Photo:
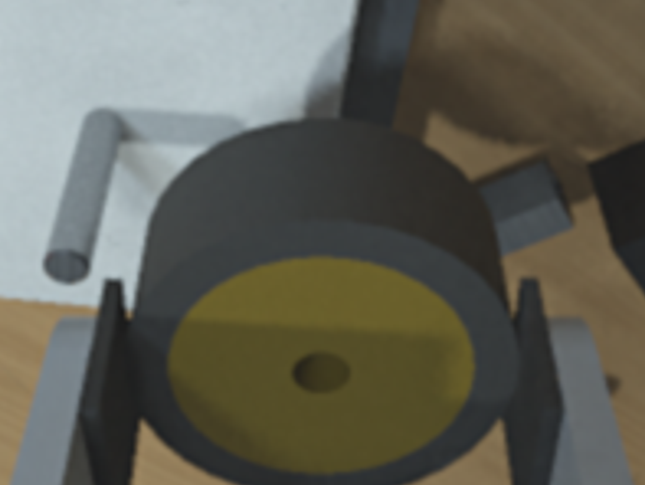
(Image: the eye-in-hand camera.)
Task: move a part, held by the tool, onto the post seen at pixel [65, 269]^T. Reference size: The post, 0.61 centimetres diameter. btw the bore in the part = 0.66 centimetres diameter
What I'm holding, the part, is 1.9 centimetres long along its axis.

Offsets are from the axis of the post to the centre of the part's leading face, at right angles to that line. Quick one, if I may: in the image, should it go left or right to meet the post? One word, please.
left

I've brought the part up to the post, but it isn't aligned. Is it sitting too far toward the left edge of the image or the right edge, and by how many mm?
The right edge, 31.3 mm

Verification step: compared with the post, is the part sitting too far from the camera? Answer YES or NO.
NO

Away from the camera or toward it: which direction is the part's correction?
Away from the camera.
